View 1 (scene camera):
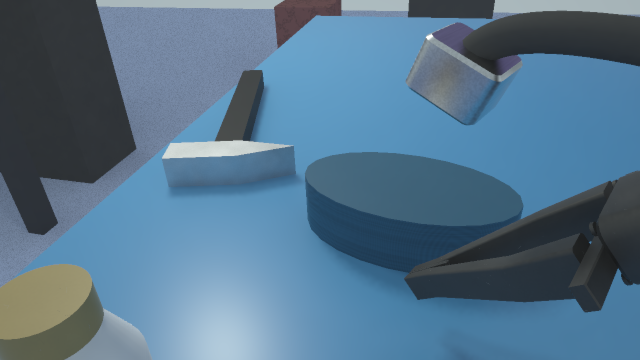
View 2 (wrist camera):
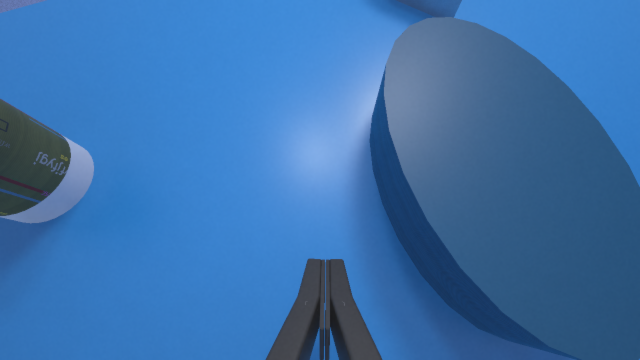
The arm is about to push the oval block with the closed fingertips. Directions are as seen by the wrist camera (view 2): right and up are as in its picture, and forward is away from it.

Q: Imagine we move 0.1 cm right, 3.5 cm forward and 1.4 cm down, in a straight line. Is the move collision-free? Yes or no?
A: No

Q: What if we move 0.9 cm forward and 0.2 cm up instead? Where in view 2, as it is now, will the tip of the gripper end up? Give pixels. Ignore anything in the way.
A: (324, 261)

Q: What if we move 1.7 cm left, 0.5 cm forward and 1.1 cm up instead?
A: (281, 241)

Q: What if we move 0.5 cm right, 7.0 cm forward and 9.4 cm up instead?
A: (331, 83)
